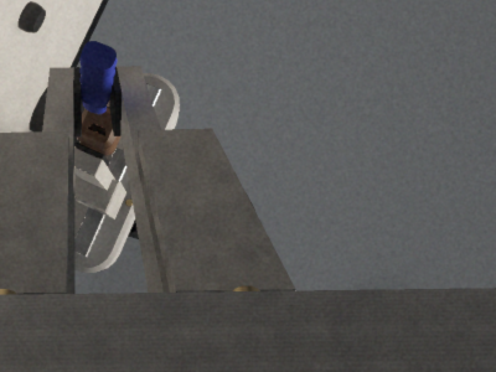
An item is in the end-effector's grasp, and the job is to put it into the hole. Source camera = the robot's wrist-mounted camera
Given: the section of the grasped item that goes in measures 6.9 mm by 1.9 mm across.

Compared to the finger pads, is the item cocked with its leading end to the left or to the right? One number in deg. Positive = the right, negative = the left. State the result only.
0
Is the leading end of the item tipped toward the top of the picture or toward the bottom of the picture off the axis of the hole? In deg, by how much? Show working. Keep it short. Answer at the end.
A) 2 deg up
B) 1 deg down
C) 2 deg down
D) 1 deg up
Leading end at x=94, y=110
50 mm back along its center line: x=97, y=71
If it were straight, that would be at x=77, y=67
The difference has a component of 4.6 px toward the bottom of the picture
At about 3.11 px/mm, that's 4.6 / 3.11 = 1.5 mm
Its back end leans asin(1.5 / 50) = 2° that way, so its leading end points toward the top of the picture
Answer: A
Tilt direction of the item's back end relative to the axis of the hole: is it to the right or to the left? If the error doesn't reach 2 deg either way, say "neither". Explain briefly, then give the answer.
Leading end at x=94, y=110
50 mm back along its center line: x=97, y=71
If it were straight, that would be at x=77, y=67
The difference has a component of 20.1 px to the right
At about 3.29 px/mm, that's 20.1 / 3.29 = 6.1 mm
Its back end leans asin(6.1 / 50) = 7° that way, so its leading end points to the left
Answer: right
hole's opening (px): x=97, y=129
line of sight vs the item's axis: 14 deg
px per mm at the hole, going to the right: 2.3
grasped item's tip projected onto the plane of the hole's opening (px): x=99, y=125
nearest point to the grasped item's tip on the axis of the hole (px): x=91, y=114
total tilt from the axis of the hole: 7 deg
